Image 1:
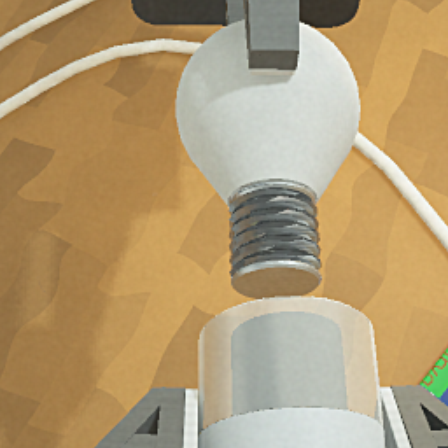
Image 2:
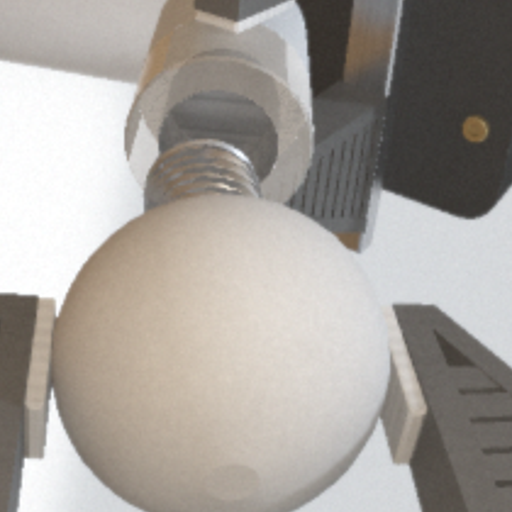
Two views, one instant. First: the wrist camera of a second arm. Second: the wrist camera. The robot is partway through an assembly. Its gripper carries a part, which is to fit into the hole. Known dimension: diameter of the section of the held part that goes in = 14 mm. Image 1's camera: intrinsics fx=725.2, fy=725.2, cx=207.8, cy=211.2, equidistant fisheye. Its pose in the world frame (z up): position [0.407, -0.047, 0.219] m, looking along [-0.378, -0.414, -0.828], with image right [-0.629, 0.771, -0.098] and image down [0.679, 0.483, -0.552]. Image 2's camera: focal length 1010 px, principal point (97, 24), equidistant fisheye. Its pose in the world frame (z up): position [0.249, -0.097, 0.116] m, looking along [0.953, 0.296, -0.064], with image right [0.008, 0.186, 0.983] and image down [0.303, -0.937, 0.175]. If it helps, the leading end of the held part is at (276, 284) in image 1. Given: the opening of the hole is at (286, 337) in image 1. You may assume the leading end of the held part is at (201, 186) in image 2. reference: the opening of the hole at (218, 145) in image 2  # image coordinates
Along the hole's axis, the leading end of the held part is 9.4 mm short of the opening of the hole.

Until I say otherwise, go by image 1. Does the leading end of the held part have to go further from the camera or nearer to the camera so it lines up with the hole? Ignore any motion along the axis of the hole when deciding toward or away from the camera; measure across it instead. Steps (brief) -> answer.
Image 1: leading end at (276, 284), hole at (286, 337)
Image 2: leading end at (201, 186), hole at (218, 145)
Let g be the gap along the axis, d the offset away from image 1's camera, and s the offset to the right in image 1
s ≈ -1.1 mm
In image 1 it looks 7.8 mm out along the axis: 0.9 g - 0.44 d = 7.8
In image 2 it looks -1.4 mm across the axis (right is positive): -1.0 d + 0.09 s = -1.4
Solving: g = 9.3 mm, d = 1.3 mm
Final answer: Nearer

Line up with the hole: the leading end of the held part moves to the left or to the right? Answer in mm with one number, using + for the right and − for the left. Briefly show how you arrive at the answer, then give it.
Leading end at (276, 284), hole at (286, 337)
Gap along the axis ≈ 9.4 mm
Pushed straight in, it lands at (279, 341)
Its miss has a component of 7.5 px to the left
Scale that way ≈ 7.13 px/mm
Offset = 7.5 / 7.13 = 1.1 mm
Final answer: 1.1

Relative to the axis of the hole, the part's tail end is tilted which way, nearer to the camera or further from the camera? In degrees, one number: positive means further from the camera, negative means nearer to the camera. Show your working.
Leading end at (276, 284)
30 mm back along its center line: (268, 118)
If it were straight, that would be at (268, 133)
The difference has a component of 15.8 px nearer to the camera
At about 3.99 px/mm, that's 15.8 / 3.99 = 4.0 mm
Its tail end leans asin(4.0 / 30) = 8° that way, so its leading end points further from the camera
Final answer: -8

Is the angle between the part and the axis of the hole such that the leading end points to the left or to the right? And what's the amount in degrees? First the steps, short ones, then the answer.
Leading end at (276, 284)
30 mm back along its center line: (268, 118)
If it were straight, that would be at (268, 133)
The difference has a component of 1.4 px to the right
At about 5.88 px/mm, that's 1.4 / 5.88 = 0.2 mm
Its tail end leans asin(0.2 / 30) = 0° that way
Final answer: 0°
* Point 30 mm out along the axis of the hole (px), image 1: (276, 170)
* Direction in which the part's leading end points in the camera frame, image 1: [0.00, 0.88, -0.48]
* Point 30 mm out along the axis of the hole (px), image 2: (200, 280)
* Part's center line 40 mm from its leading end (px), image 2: (226, 419)
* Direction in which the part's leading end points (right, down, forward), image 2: [0.03, -0.36, 0.93]
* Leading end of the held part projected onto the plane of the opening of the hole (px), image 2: (206, 150)

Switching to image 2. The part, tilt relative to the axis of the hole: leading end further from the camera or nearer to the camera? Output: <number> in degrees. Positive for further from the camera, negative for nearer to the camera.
0
